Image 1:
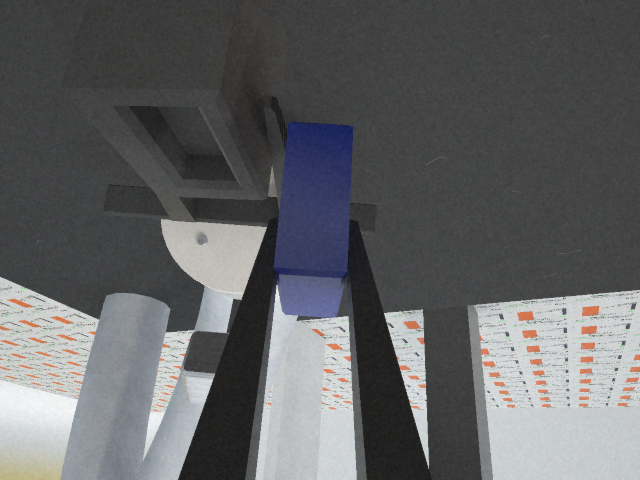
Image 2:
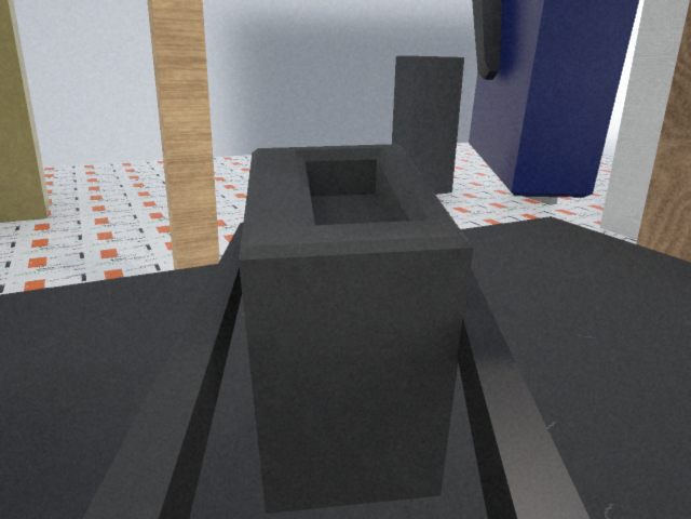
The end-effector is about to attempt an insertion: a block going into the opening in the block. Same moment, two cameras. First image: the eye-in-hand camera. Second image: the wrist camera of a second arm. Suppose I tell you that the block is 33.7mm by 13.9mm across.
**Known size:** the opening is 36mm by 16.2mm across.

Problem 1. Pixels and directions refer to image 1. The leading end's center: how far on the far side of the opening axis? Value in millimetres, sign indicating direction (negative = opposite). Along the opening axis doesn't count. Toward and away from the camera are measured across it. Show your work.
Image 1: leading end at (319, 162), opening at (187, 154)
Image 2: leading end at (520, 169), opening at (351, 179)
Let g be the gap along the axis, d the offset away from image 1's camera, and s the offset to the right in image 1
s ≈ 32.4 mm
In image 1 it looks -5.5 mm out along the axis: 0.89 g + 0.46 d - 0.06 s = -5.5
In image 2 it looks 2.1 mm out along the axis: 0.94 g - 0.34 d - 0.06 s = 2.1
Solving: g = 0.9 mm, d = -9.4 mm
Final answer: -9.4

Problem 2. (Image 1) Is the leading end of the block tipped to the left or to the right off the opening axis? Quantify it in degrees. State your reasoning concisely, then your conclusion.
Leading end at (319, 162)
30 mm back along its center line: (311, 278)
If it were straight, that would be at (308, 279)
The difference has a component of 2.1 px to the right
At about 4.43 px/mm, that's 2.1 / 4.43 = 0.5 mm
Its tail end leans asin(0.5 / 30) = 1° that way, so its leading end points to the left
Final answer: left, 1°

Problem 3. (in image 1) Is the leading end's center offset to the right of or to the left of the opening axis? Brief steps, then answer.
Leading end at (319, 162), opening at (187, 154)
Gap along the axis ≈ 0.9 mm
Pushed straight in, it lands at (319, 158)
Its miss has a component of 131.5 px to the right
Scale that way ≈ 4.06 px/mm
Offset = 131.5 / 4.06 = 32.4 mm
Final answer: right

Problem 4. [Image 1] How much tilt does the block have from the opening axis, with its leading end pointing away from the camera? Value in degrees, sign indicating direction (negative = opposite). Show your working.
If it were straight, the block would be seen about 61° from end-on
It's seen about 59° from end-on
Its tail end leans 61 - 59 = 2° nearer to the camera, so its leading end points further from the camera
Final answer: 2

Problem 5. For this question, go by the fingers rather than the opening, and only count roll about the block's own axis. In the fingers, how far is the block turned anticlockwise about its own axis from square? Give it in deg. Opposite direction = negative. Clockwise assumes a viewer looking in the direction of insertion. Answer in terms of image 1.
0

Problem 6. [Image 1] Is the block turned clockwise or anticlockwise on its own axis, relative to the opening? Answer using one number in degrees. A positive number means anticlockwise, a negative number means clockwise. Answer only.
-6
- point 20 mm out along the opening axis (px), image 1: (172, 227)
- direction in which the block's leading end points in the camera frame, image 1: [0.06, -0.92, 0.38]
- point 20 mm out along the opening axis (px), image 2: (352, 70)
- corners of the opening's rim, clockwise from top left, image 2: (304, 152), (377, 150), (413, 215), (315, 220)
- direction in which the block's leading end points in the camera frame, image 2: [-0.03, 0.90, 0.44]
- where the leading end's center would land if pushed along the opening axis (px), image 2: (520, 174)
